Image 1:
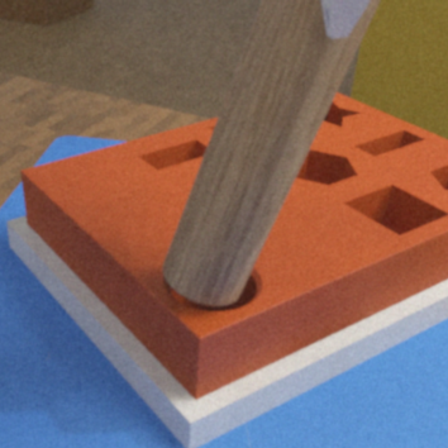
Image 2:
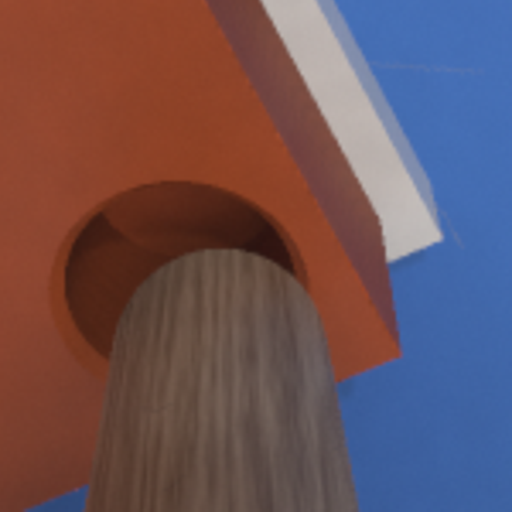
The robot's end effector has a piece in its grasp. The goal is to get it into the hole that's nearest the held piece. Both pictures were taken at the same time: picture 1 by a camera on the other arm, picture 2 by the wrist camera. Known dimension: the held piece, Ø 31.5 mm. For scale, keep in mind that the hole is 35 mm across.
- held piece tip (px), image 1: [200, 282]
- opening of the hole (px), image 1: [212, 280]
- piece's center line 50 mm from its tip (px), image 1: [248, 168]
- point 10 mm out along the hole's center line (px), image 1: [214, 259]
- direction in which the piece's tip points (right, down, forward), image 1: [-0.28, 0.76, 0.59]
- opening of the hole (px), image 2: [179, 295]
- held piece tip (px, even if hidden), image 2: [220, 352]
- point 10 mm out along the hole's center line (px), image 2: [175, 346]
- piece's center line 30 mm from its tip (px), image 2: [221, 473]
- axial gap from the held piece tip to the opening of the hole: 0.004 m
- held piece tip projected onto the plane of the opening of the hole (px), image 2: [220, 331]
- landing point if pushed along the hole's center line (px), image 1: [199, 291]
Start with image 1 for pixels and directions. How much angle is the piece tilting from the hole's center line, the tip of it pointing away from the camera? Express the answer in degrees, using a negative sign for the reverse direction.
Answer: -2
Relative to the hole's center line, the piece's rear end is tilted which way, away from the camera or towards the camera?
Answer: away
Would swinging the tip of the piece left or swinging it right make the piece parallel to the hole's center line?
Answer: right
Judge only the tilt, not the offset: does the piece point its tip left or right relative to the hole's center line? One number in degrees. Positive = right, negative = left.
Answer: -16
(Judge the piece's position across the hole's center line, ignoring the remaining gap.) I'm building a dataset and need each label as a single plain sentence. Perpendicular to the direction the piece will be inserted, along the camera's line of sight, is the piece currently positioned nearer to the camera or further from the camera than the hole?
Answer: It is positioned nearer to the camera.
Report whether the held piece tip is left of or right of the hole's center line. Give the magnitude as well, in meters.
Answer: left, 0.005 m
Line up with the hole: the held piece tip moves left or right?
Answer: right
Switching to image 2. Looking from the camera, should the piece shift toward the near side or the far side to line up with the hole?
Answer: Near side
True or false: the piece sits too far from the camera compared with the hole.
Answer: True
